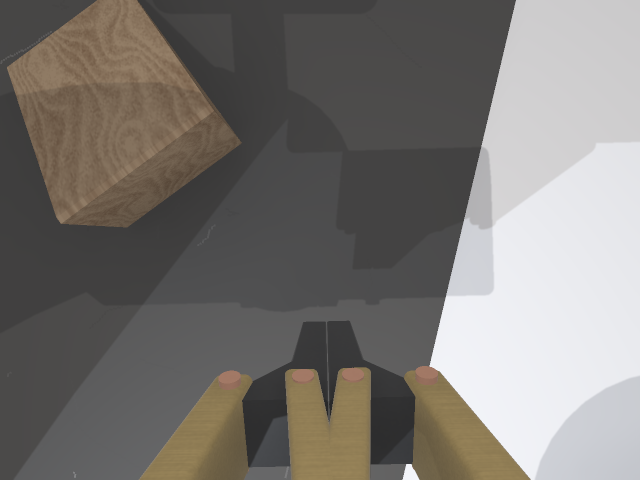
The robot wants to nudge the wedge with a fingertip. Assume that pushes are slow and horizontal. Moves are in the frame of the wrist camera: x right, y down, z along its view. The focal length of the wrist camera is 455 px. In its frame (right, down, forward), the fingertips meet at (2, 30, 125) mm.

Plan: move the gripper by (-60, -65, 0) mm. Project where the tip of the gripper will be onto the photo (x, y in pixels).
(108, 111)

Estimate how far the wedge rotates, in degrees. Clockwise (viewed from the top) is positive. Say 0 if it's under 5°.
0
